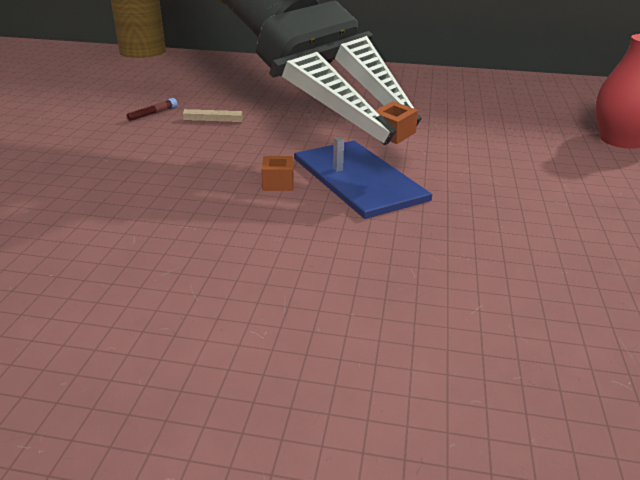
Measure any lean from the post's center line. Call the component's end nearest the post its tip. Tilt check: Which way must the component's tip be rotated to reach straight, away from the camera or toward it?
The tip must be rotated 6.2° toward the camera.
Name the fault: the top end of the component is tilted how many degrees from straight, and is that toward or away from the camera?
6.2 degrees toward the camera
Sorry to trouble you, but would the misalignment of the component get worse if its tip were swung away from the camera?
Yes
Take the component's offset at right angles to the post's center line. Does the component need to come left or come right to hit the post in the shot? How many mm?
Left, 44 mm
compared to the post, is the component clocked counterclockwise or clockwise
counterclockwise
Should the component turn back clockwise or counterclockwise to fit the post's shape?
clockwise
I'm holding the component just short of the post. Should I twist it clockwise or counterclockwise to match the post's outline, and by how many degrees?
Clockwise, 17.4 degrees.
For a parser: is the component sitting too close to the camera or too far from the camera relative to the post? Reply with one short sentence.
It is too close to the camera.
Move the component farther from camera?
Yes
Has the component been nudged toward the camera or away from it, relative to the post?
Toward it
